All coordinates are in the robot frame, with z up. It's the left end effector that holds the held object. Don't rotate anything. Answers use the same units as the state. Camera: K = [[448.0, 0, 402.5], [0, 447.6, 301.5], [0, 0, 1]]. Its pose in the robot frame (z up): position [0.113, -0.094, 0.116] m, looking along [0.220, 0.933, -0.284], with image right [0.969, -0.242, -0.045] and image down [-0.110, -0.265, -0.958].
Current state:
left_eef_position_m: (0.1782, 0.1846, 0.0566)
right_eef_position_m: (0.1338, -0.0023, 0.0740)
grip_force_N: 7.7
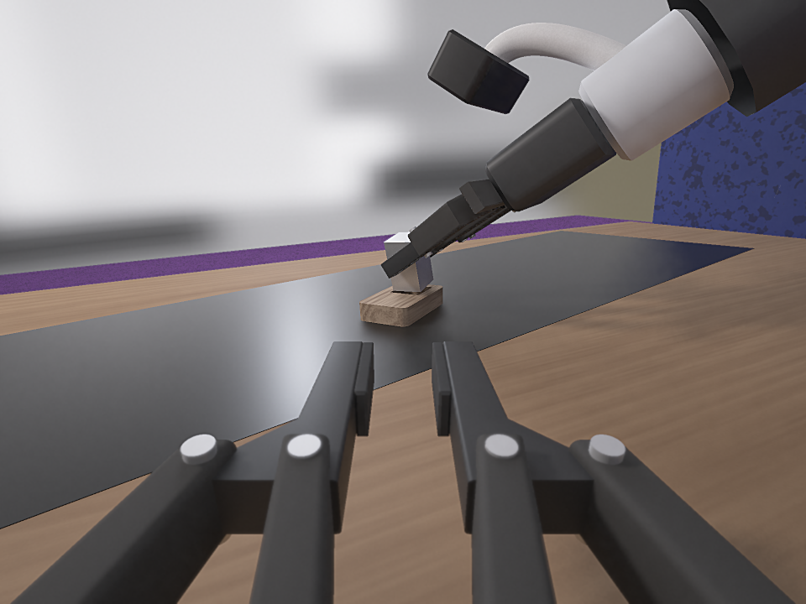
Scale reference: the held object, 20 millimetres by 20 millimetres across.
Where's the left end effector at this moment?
(0.1782, 0.1846, 0.0566)
